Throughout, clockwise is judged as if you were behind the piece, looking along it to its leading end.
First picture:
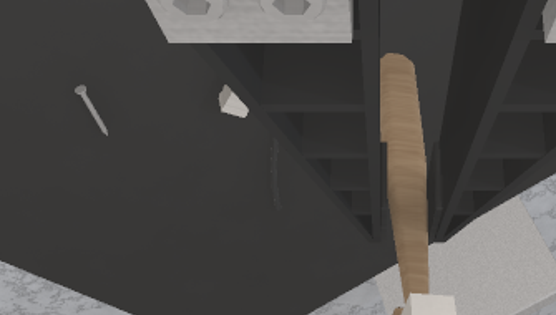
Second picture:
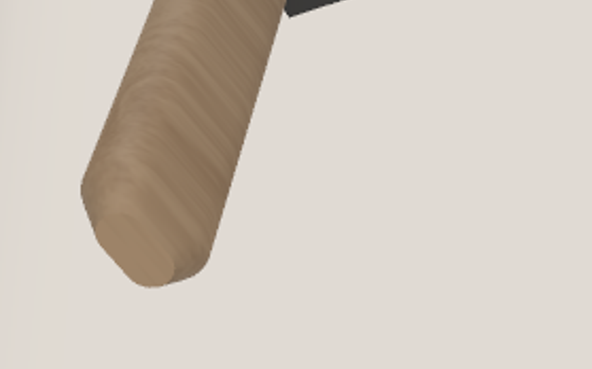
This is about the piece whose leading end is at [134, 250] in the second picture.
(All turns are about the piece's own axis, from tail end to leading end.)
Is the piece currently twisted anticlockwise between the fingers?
no
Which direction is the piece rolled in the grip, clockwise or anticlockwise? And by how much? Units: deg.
11° clockwise
